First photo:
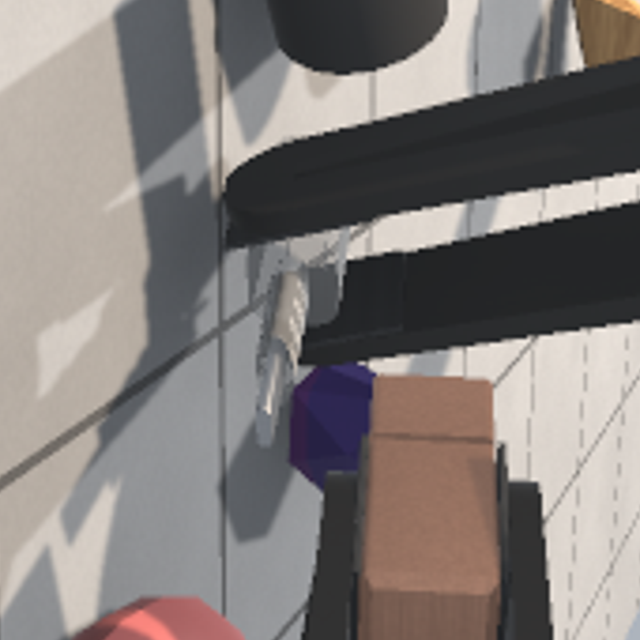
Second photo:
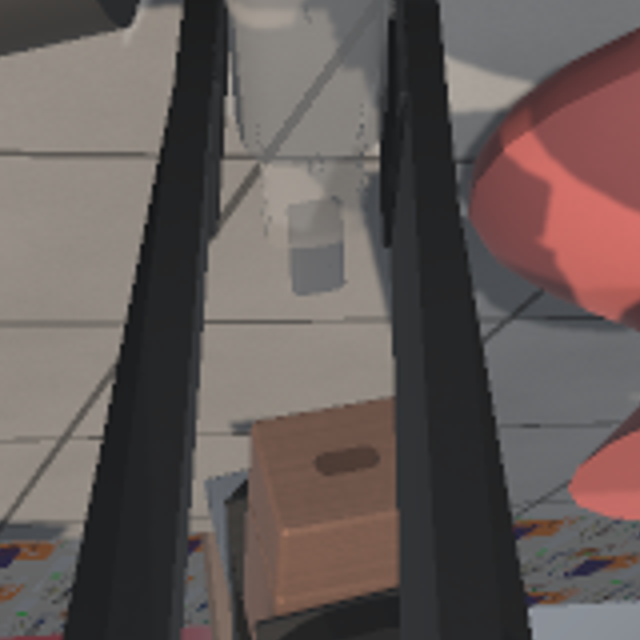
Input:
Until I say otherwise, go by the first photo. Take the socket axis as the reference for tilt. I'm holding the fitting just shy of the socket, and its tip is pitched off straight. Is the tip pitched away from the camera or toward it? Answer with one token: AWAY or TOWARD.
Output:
AWAY
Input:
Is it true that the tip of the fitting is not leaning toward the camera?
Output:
Yes
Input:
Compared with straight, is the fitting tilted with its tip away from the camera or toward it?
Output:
It's tilted with its tip away from the camera.
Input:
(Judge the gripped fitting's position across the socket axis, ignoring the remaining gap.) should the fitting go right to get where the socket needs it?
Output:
yes
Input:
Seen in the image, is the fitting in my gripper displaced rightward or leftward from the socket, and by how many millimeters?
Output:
Leftward, 15.8 mm
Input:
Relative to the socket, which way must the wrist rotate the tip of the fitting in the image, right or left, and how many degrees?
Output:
Right, 2 degrees
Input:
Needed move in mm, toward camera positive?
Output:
2.4 mm
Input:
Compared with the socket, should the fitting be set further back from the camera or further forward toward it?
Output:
Further forward
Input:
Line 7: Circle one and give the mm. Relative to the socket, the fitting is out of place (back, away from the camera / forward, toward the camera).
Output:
Back, away from the camera, 2.4 mm
